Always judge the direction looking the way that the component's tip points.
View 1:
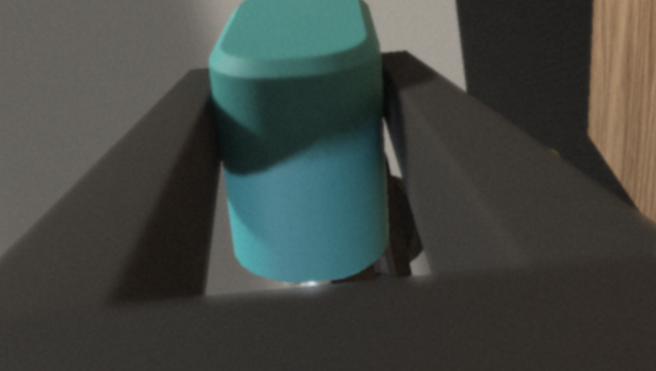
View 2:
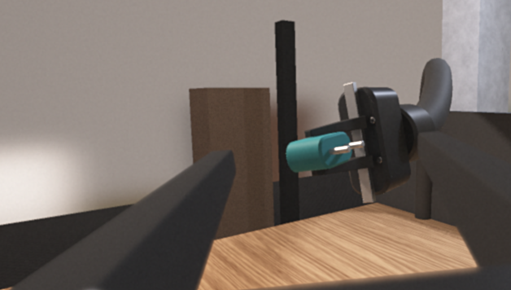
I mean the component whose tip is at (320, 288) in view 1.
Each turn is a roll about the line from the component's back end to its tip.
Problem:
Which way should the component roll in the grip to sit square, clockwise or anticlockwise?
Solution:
anticlockwise

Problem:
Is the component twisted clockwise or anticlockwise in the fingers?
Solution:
clockwise
